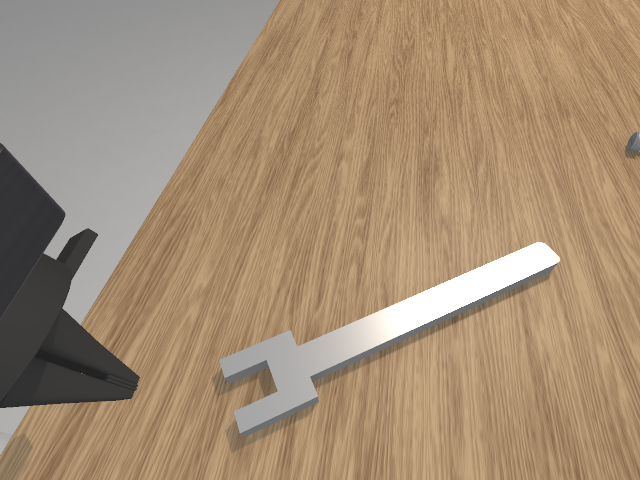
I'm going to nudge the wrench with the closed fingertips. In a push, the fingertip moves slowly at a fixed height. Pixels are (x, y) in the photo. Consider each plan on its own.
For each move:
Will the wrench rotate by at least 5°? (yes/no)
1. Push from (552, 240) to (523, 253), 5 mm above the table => no
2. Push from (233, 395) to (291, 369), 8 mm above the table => no
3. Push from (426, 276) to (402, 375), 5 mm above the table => yes
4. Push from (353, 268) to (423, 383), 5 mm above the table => yes
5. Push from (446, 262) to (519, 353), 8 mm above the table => yes
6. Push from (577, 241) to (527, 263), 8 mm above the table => no
